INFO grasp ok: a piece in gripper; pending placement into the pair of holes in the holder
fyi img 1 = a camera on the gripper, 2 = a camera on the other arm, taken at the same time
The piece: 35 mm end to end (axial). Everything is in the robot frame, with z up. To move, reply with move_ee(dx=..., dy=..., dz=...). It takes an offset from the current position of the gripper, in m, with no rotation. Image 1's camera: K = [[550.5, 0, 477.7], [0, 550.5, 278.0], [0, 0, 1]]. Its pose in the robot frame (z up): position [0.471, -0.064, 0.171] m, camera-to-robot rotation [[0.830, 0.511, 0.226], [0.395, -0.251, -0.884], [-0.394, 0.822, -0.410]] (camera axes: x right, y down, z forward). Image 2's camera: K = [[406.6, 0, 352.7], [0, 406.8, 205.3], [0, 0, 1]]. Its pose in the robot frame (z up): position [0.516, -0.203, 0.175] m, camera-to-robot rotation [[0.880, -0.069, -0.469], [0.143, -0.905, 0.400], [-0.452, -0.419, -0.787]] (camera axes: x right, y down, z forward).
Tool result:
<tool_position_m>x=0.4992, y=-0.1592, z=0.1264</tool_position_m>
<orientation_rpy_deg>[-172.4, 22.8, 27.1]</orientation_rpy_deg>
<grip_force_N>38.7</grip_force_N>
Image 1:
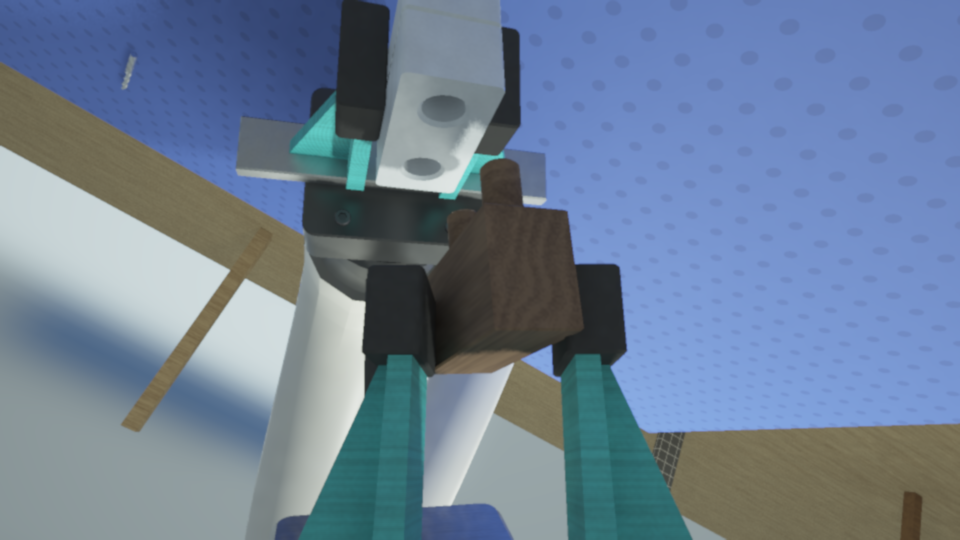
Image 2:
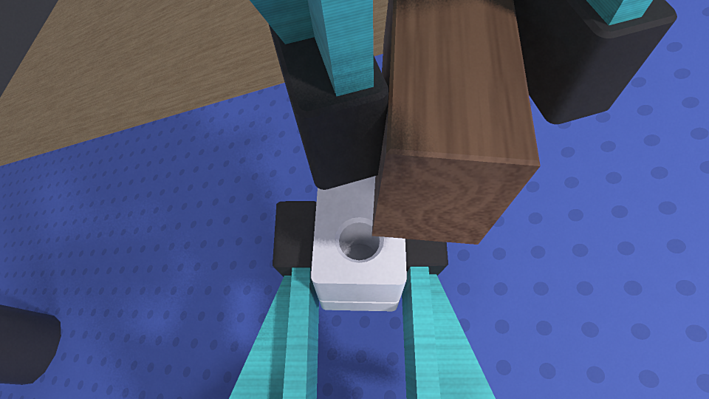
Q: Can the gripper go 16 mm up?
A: move_ee(dx=0.0000, dy=0.0000, dz=0.0160)
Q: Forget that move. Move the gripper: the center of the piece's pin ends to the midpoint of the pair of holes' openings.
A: move_ee(dx=-0.0139, dy=-0.0016, dz=-0.0048)
